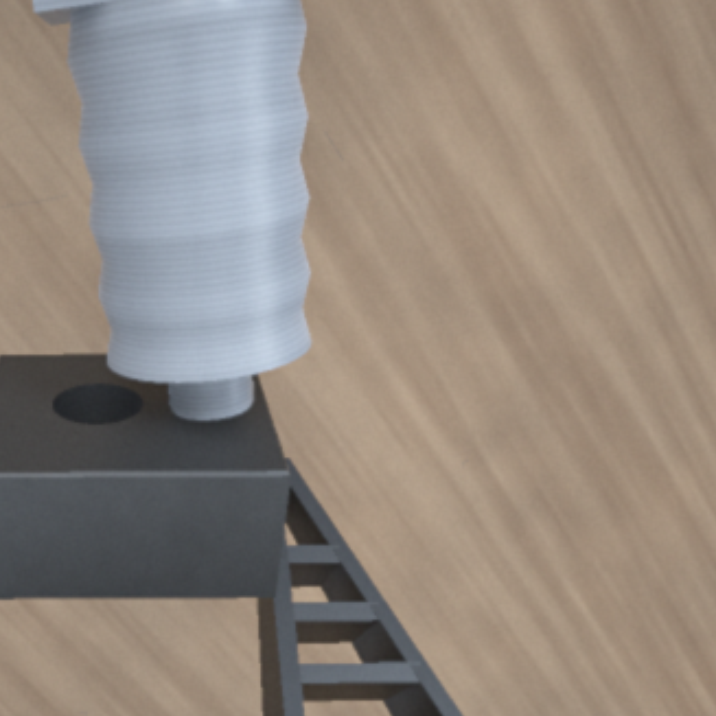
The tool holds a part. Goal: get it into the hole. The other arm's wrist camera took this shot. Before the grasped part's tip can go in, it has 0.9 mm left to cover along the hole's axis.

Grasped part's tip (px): x=211, y=405
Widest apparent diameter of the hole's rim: 91 px
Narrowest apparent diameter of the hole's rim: 41 px
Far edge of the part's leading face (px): x=210, y=392
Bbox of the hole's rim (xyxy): [52, 383, 142, 424]
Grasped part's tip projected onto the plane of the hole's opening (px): x=211, y=412

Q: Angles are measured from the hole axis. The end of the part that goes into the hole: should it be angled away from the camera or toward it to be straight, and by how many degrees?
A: Away from the camera, 7°

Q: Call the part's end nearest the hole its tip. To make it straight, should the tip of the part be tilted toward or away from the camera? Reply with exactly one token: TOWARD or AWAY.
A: AWAY

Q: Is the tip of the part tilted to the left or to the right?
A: The tip is tilted to the right.

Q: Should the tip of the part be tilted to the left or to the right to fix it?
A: The tip should be tilted to the left.

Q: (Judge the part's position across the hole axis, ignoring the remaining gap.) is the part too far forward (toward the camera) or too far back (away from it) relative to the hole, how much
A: too far forward, 2 mm

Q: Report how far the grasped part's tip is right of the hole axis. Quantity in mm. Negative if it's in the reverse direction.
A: 13
